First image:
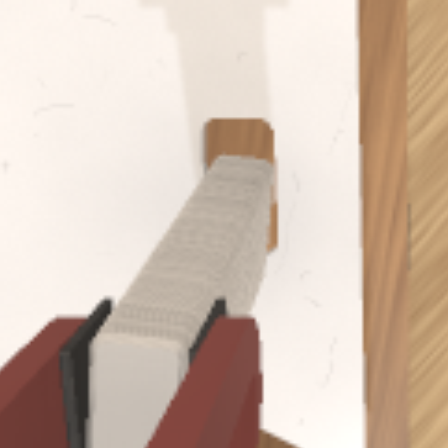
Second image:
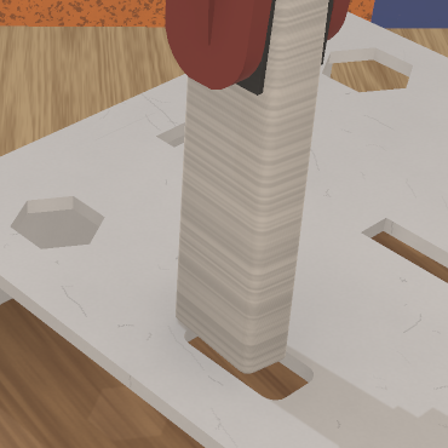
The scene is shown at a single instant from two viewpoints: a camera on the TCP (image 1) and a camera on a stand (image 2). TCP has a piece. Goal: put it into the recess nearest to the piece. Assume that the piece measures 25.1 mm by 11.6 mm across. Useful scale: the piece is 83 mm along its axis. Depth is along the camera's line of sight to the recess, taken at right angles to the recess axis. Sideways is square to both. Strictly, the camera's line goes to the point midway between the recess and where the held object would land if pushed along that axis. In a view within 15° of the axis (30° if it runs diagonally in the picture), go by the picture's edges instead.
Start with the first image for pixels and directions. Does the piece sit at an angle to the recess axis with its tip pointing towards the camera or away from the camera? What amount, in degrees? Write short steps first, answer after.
Tip at (240, 218)
50 mm back along its center line: (188, 322)
If it were straight, that would be at (190, 304)
The difference has a component of 17.2 px away from the camera
At about 6.24 px/mm, that's 17.2 / 6.24 = 2.8 mm
Its back end leans asin(2.8 / 50) = 3° that way, so its tip points towards the camera
Final answer: 3° towards
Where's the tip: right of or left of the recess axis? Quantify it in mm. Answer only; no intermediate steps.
3.0 mm right
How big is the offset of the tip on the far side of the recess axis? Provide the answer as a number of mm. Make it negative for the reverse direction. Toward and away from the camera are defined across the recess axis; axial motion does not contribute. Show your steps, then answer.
The first image: tip at (240, 218), recess at (240, 188)
The second image: tip at (228, 337), recess at (247, 354)
Let g be the gap along the axis, d the offset away from the first image's camera, and s the offset to the right in the first image
s ≈ 3.0 mm
In the first image it looks 4.8 mm out along the axis: 0.27 g + 0.96 d - 0.02 s = 4.8
In the second image it looks 3.0 mm out along the axis: 0.76 g + 0.62 d - 0.22 s = 3.0
Solving: g = 0.9 mm, d = 4.8 mm
Final answer: 4.8
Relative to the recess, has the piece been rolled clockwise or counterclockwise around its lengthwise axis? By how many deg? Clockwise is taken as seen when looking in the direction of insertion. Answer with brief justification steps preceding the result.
Across its tip, its midline runs from (214, 215) to (265, 221)
Matched to the recess, that would run from (214, 218) to (265, 218)
So it's rolled about 8° clockwise
Final answer: 8° clockwise
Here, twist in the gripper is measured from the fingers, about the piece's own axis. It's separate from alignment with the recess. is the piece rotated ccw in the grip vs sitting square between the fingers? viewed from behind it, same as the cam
no
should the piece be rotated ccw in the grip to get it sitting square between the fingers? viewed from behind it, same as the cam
yes
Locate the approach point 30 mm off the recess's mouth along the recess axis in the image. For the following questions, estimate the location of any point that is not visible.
(213, 230)
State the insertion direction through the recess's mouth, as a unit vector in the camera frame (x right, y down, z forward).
[0.00, -0.29, 0.96]
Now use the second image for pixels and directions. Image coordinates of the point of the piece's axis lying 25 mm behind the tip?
(237, 237)
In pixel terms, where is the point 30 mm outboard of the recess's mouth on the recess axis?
(265, 238)
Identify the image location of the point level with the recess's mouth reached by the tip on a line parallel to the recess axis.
(228, 340)
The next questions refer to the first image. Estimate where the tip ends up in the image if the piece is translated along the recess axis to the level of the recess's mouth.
(240, 217)
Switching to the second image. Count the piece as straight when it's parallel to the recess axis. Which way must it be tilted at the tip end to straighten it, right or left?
left
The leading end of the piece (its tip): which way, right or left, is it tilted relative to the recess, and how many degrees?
Right, 2°
